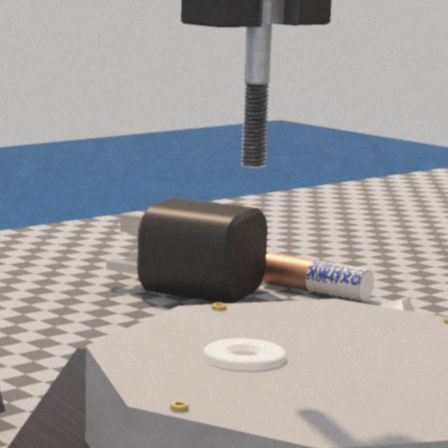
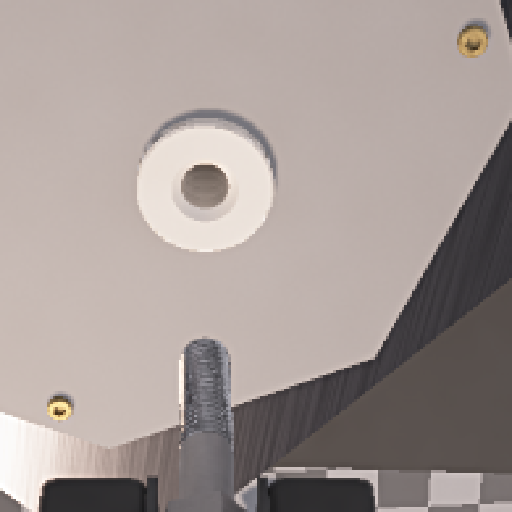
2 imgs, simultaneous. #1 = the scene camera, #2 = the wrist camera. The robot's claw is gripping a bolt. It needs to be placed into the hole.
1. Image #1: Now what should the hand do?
It's lined up and straight, so slide it straight in.

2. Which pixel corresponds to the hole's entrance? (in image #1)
(244, 349)

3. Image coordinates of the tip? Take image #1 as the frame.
(253, 166)

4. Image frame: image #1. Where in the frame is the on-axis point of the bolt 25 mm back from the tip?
(257, 56)

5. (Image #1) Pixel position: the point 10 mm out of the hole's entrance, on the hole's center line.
(246, 309)

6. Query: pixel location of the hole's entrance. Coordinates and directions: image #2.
(205, 190)

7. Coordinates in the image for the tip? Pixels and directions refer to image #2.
(205, 358)

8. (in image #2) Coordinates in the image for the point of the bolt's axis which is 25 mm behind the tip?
(206, 486)

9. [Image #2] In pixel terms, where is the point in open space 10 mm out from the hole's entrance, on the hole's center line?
(205, 223)

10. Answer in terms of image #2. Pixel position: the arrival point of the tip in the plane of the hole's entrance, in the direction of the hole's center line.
(205, 188)

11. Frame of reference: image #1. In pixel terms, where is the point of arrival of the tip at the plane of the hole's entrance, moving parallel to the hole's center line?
(245, 350)

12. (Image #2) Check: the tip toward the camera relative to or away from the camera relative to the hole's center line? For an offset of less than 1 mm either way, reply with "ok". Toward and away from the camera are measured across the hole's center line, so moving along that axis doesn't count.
ok
